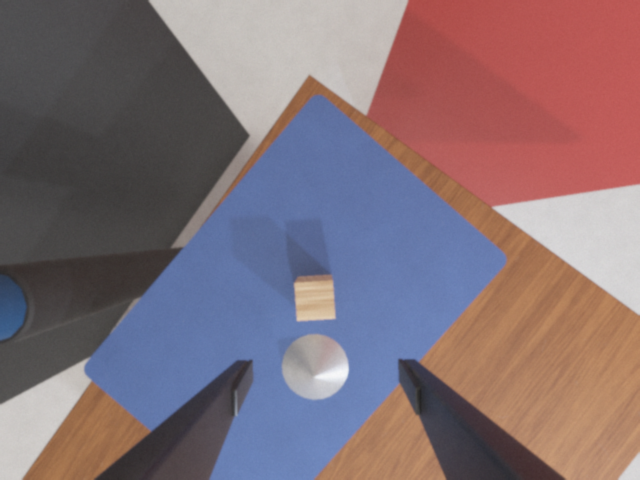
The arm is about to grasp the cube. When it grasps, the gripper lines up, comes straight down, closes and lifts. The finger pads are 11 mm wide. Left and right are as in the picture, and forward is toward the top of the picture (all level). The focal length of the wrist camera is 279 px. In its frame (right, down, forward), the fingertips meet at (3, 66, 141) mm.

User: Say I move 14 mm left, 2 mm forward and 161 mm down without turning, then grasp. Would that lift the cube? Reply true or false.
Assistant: true
